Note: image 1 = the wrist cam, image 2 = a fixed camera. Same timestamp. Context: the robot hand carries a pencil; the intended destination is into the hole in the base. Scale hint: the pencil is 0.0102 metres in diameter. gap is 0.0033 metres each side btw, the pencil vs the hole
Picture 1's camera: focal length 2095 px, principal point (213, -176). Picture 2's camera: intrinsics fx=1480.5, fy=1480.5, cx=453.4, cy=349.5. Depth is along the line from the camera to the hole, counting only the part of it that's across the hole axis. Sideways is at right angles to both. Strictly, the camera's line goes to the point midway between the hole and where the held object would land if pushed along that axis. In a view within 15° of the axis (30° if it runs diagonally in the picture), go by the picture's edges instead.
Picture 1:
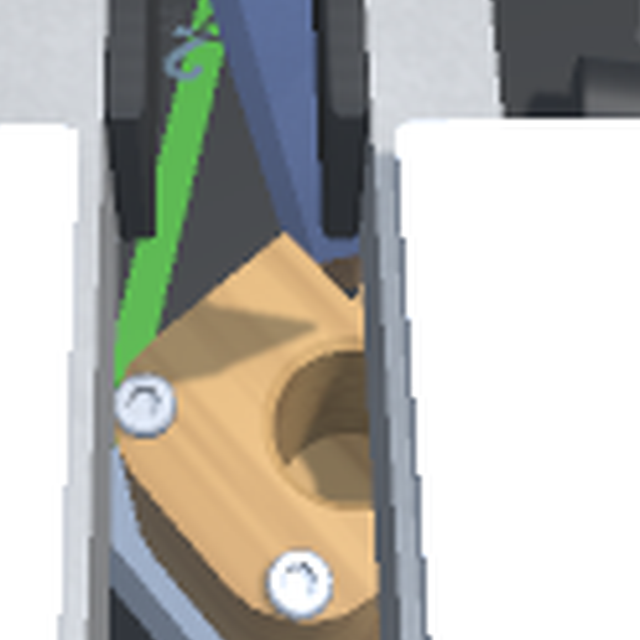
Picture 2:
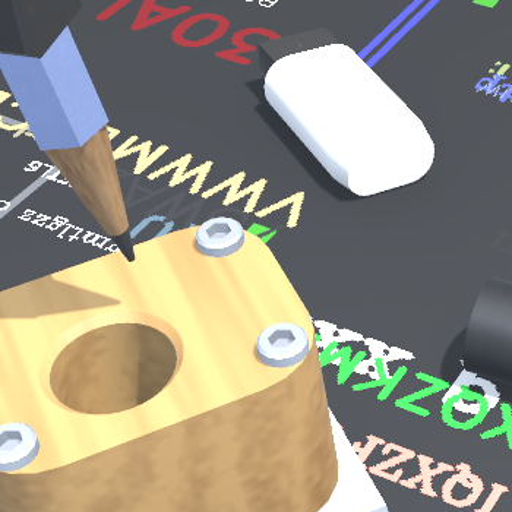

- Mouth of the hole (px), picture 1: (352, 421)
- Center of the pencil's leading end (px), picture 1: (352, 294)
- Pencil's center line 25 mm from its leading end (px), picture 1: (329, 207)
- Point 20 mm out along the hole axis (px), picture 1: (353, 350)
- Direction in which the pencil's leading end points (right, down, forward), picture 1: [0.14, 0.53, 0.84]
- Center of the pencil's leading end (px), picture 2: (131, 259)
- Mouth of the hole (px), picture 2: (111, 361)
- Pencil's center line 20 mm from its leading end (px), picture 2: (77, 143)
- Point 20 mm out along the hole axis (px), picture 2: (74, 247)
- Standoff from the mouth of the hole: 8.7 mm
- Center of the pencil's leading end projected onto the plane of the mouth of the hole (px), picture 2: (145, 306)
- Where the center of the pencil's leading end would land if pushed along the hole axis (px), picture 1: (351, 326)
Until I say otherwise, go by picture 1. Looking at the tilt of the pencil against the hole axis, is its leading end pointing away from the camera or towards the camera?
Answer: Away
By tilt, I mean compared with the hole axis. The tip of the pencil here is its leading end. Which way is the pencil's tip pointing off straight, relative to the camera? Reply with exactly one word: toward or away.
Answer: away
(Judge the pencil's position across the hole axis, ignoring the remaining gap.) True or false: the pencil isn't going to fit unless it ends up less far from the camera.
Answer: True
